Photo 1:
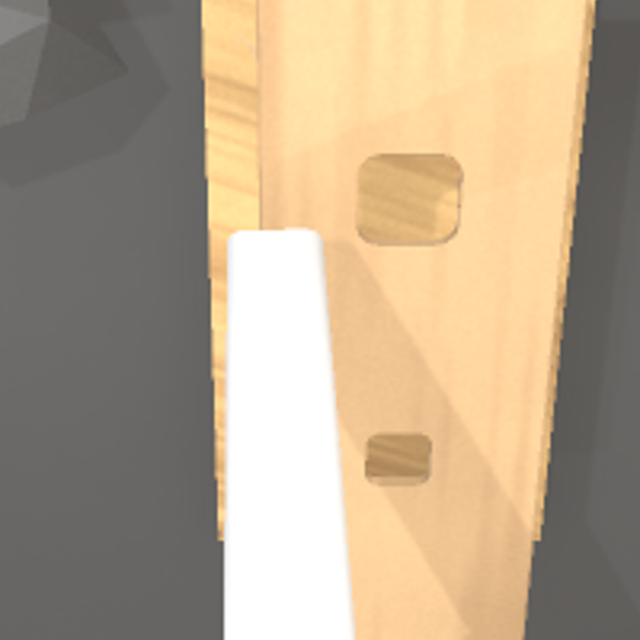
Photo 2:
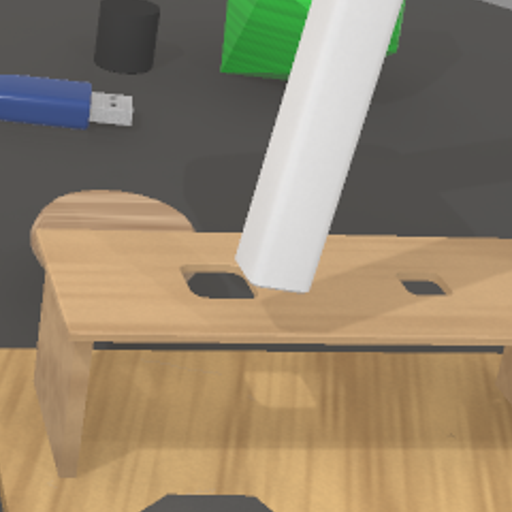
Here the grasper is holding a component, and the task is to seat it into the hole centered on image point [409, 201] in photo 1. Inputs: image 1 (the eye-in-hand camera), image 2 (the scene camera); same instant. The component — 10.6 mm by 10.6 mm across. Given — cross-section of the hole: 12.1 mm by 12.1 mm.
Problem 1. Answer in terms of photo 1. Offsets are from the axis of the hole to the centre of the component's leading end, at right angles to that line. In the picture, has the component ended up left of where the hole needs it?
Yes
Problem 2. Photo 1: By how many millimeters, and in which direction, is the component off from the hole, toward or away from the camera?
1.6 mm away from the camera
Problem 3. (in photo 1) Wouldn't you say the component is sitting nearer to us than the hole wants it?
No
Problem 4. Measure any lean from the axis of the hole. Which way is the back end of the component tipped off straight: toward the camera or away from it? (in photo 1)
The back end is tipped away from the camera.
